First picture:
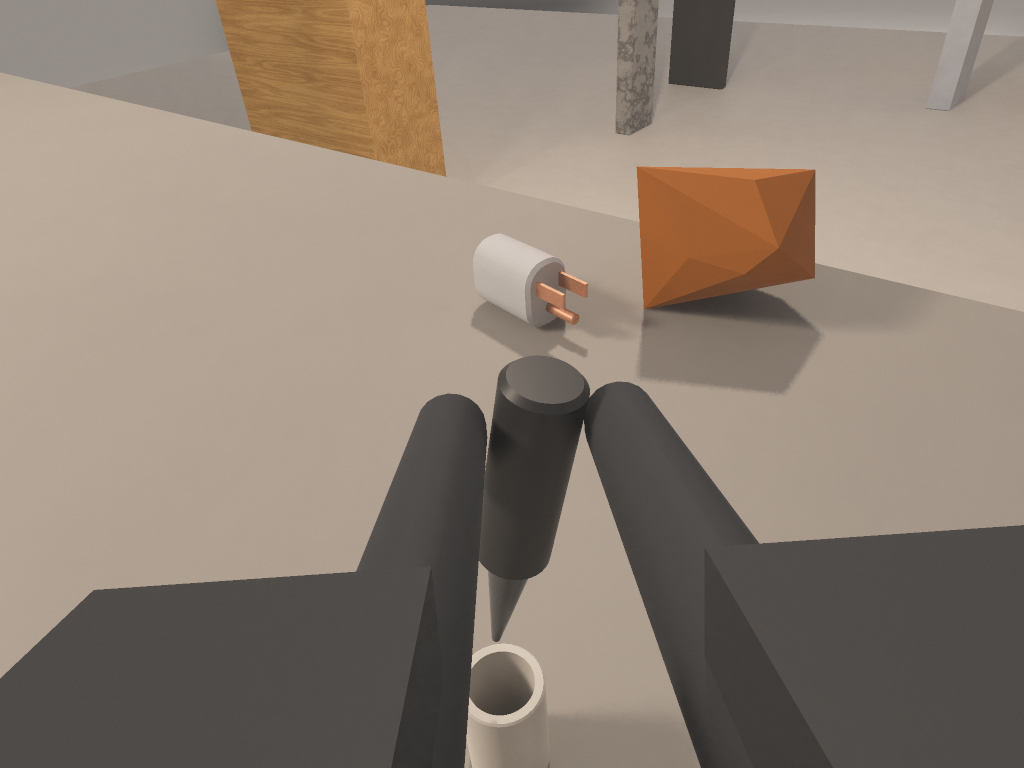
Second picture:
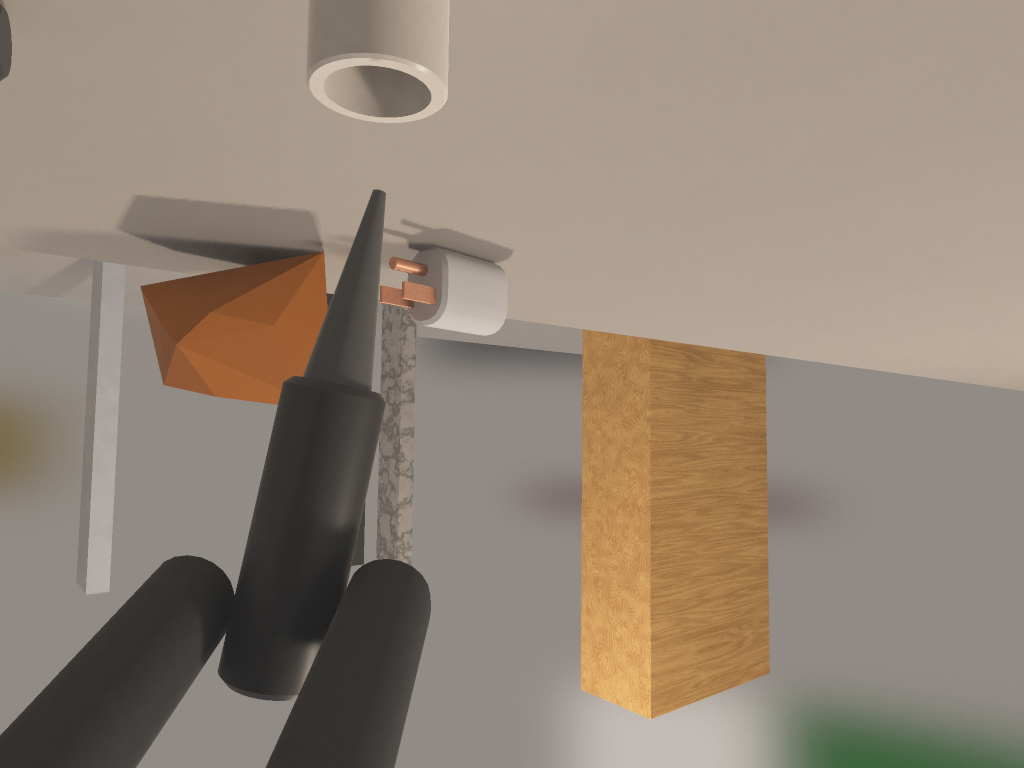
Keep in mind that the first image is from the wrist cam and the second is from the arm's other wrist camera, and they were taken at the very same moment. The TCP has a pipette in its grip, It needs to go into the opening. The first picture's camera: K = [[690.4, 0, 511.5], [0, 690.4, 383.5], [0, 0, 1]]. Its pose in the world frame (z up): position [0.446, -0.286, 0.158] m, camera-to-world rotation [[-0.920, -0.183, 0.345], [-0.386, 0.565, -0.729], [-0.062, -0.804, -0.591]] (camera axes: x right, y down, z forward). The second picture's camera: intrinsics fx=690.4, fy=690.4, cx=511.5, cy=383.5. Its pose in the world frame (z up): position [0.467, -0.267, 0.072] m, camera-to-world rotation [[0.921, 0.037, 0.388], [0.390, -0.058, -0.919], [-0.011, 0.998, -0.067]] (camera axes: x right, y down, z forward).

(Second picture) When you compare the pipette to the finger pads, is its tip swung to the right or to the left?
Right
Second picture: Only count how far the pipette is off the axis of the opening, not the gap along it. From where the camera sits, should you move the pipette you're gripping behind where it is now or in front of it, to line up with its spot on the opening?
In front
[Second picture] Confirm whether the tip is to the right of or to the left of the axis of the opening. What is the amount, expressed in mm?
0.5 mm right
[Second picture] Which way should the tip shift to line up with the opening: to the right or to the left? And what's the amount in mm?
0.5 mm left
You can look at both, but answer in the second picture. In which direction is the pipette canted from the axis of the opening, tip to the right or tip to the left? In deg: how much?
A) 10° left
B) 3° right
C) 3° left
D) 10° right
D
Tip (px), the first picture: [496, 637]
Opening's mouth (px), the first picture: [501, 682]
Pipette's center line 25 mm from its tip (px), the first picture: [511, 554]
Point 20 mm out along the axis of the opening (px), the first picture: [493, 621]
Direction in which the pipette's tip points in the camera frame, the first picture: [-0.12, 0.79, 0.60]
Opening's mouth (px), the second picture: [378, 93]
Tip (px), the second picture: [379, 192]
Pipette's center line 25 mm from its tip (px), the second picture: [338, 380]
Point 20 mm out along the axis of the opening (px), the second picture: [374, 247]
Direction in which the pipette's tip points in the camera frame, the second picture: [0.19, -0.98, 0.09]
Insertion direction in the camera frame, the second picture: [0.01, -1.00, 0.07]
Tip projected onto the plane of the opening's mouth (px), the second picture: [381, 100]
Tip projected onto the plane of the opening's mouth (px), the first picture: [500, 673]
